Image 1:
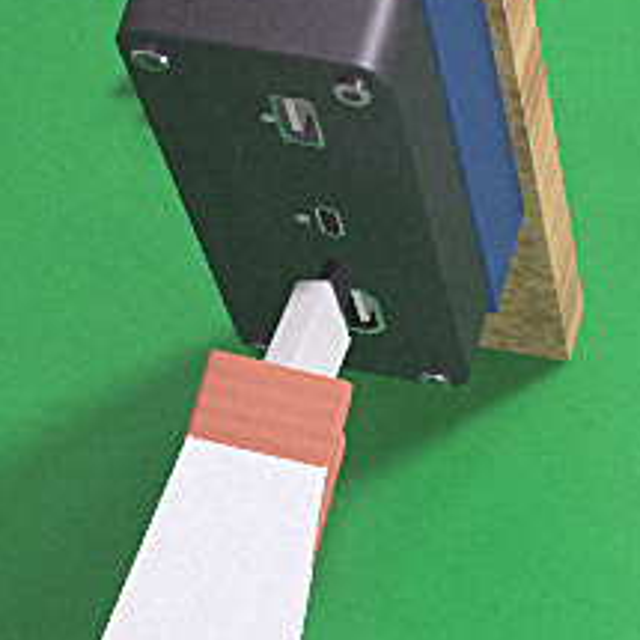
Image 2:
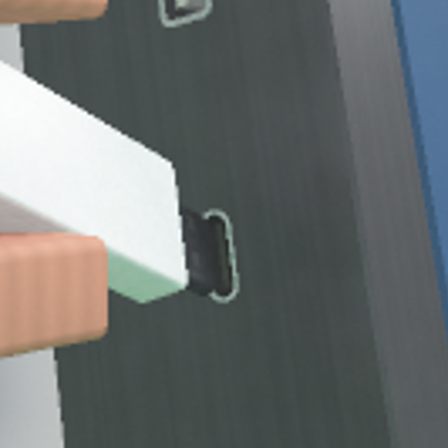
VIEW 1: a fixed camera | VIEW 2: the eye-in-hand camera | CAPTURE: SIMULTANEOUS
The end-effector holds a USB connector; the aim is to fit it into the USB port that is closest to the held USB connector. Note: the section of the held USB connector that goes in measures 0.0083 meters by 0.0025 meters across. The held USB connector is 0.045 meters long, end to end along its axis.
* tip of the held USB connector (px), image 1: (338,276)
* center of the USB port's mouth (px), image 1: (329,221)
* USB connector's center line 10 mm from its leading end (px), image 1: (318,324)
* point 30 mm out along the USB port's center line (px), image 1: (276,401)
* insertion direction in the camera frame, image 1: [0.17, -0.88, 0.45]
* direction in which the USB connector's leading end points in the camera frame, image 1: [0.15, -0.69, 0.70]
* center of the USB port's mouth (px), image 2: (218,255)
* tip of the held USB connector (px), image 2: (202,256)
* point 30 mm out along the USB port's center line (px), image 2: (25,257)
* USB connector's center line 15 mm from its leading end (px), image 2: (105,204)
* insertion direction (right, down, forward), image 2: [0.71, 0.07, 0.70]
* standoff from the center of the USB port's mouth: 8 mm
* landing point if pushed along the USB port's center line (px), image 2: (249,256)
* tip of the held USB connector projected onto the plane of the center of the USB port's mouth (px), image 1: (353,226)
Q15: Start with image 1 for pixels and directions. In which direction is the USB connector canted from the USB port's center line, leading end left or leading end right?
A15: right
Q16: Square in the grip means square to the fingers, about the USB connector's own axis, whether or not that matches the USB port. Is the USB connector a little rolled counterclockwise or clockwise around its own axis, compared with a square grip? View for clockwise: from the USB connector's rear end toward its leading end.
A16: counterclockwise
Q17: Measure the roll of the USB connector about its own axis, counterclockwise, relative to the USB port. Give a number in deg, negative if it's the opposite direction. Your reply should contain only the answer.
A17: +11
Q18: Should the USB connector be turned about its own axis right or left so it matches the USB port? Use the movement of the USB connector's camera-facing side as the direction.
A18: right
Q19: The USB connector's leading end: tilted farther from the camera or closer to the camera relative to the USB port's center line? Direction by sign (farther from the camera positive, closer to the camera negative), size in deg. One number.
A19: +18
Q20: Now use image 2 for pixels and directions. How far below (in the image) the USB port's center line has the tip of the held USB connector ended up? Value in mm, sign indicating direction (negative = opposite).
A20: 0
